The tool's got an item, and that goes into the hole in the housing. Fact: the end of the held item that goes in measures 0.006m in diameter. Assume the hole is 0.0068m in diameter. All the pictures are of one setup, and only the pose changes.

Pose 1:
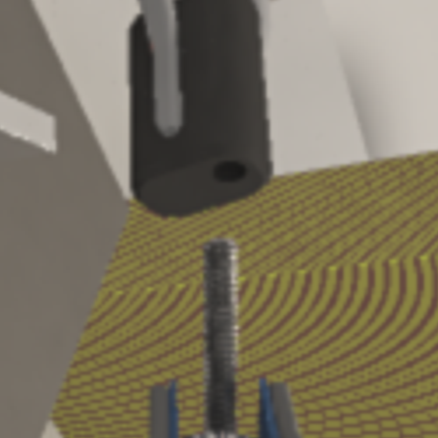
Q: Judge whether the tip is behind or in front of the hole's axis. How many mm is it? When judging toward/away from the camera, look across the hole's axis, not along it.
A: 3.3 mm in front
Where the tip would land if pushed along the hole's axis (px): (215, 162)

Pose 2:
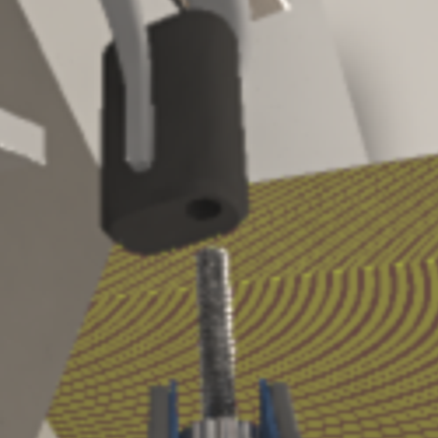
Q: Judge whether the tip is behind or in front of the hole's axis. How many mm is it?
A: 7.7 mm behind
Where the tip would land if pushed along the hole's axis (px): (210, 232)

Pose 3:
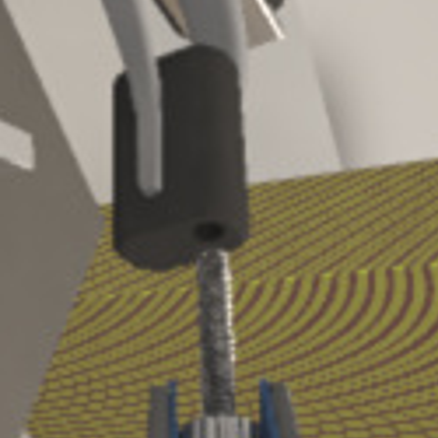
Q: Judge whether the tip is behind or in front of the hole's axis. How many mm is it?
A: 6.6 mm in front
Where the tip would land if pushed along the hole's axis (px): (209, 212)

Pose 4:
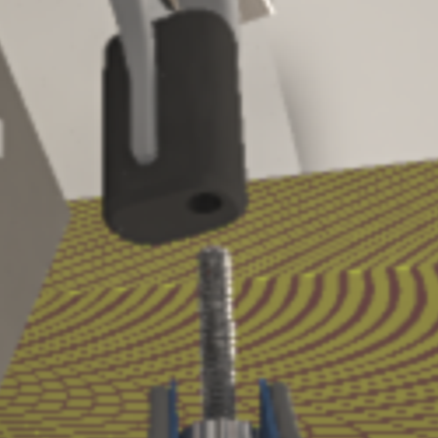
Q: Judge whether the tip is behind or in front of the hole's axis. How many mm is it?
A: 3.4 mm behind
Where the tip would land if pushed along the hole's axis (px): (210, 213)

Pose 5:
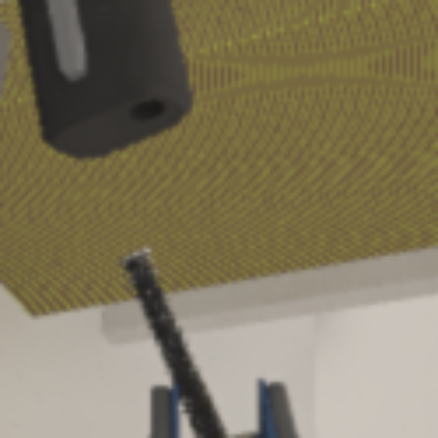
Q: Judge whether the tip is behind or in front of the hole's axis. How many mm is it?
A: 2.5 mm behind
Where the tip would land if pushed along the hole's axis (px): (107, 126)
